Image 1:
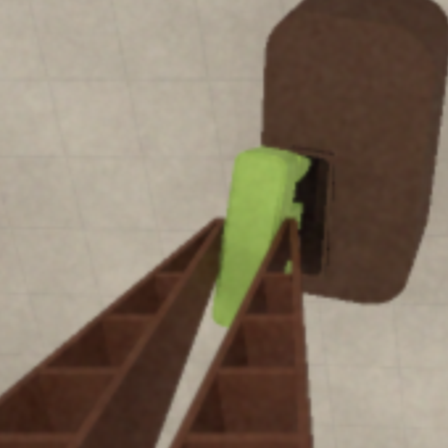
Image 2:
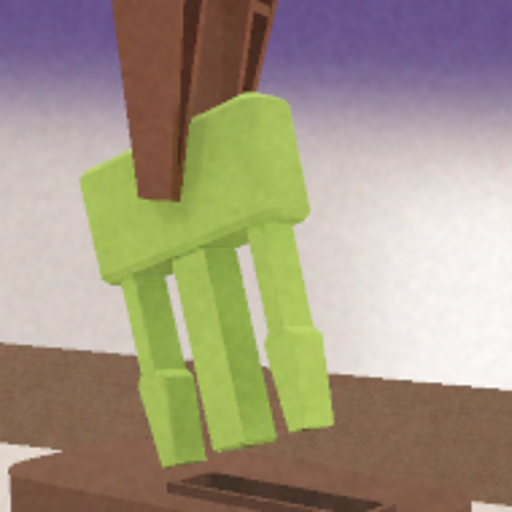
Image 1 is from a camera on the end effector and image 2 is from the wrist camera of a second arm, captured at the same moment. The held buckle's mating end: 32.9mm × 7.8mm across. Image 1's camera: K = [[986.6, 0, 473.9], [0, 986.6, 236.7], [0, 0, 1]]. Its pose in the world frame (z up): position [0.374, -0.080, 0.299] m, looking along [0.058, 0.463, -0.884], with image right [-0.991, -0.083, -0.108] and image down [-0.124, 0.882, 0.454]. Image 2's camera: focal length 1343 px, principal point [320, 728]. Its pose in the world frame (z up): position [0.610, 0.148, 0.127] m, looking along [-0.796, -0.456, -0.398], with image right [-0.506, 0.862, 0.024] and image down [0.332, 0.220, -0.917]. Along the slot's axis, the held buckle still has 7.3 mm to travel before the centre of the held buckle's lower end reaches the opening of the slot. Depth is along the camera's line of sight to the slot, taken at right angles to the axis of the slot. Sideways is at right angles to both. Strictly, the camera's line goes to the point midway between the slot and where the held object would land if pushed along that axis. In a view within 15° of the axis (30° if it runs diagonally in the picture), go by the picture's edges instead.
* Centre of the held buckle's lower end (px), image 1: [285, 214]
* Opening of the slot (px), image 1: [307, 216]
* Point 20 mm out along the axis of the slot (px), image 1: [285, 253]
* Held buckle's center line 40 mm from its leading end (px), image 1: [254, 238]
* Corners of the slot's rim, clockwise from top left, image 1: [293, 152], [329, 159], [320, 277], [286, 270]
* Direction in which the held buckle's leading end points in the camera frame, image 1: [-0.03, -0.15, 0.99]
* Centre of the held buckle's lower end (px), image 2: [245, 446]
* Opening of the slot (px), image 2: [278, 492]
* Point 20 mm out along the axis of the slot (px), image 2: [280, 362]
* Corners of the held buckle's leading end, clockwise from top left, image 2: [160, 468], [304, 428], [335, 424], [192, 463]
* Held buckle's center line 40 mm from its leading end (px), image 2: [188, 182]
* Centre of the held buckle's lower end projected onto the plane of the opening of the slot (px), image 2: [245, 493]
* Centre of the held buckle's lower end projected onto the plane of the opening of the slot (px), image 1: [293, 201]
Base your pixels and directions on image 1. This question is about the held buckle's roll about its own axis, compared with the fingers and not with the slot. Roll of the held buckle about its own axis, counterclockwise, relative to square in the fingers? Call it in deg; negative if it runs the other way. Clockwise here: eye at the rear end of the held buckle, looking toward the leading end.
-10.5
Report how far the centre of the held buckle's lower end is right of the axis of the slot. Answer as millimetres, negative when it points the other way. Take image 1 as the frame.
-5
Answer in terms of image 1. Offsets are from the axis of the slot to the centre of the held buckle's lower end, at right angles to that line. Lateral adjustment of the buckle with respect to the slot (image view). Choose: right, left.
Right
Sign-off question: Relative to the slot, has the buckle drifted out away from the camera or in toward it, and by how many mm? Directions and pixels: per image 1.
In toward the camera, 2 mm
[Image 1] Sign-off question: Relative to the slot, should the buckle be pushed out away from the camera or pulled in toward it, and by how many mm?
Out away from the camera, 2 mm
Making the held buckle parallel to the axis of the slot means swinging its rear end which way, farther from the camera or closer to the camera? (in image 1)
Farther
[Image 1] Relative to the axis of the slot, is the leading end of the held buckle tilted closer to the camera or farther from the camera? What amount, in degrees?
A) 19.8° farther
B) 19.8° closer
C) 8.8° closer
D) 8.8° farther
A
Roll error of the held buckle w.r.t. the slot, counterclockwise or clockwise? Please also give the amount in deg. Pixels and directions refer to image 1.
Clockwise, 1.7°
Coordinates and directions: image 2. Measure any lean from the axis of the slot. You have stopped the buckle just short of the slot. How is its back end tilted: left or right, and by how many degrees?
Left, 12.8°
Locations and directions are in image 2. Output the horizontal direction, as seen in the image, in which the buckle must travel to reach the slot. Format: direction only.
right
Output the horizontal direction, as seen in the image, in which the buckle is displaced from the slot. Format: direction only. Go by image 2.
left
